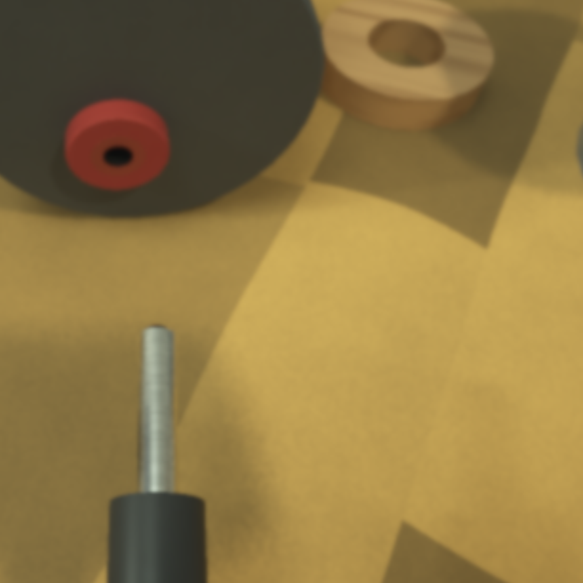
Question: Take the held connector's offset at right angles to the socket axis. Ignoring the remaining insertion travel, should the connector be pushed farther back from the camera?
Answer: Yes.

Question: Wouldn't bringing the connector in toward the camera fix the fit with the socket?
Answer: No

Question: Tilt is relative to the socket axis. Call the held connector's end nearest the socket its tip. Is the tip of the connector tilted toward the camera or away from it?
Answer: toward

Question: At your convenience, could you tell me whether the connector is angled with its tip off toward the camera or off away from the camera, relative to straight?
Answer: Toward

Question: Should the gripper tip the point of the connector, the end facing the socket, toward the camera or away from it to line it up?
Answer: Away from it

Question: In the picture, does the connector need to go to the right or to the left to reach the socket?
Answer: It needs to go to the left.

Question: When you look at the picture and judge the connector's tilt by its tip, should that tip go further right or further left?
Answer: The tip should go further left.

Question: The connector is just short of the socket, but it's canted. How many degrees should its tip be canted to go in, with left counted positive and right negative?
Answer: +5°

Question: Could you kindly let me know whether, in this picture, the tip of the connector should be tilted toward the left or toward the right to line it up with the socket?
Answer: The tip should be tilted toward the left.
